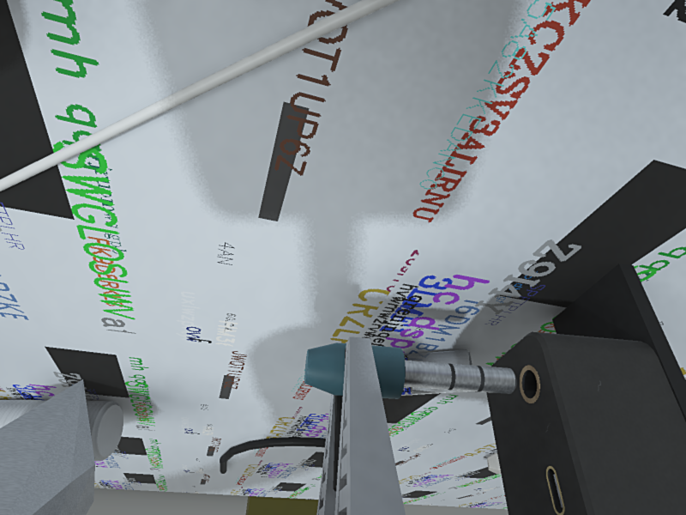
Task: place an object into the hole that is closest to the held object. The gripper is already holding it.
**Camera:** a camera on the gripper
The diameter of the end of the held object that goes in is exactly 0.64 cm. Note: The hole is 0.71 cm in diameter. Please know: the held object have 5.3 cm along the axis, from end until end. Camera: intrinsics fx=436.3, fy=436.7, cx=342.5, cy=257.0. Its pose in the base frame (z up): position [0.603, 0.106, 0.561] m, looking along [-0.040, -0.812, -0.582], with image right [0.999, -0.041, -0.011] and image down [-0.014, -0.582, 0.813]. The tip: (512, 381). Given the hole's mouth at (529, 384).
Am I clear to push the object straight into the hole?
Yes. It's lined up and straight, so guide it straight in.
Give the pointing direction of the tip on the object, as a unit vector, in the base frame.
[0.98, -0.20, 0.00]
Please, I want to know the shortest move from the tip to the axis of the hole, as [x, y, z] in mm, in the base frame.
[-0.1, -0.5, 0.3]
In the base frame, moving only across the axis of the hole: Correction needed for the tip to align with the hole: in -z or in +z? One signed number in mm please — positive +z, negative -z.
0
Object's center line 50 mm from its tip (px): (317, 367)
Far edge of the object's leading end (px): (508, 380)
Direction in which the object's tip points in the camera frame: [0.99, 0.10, 0.12]
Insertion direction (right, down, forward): [0.99, 0.10, 0.12]
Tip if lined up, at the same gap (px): (511, 382)
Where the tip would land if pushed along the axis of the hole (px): (530, 382)
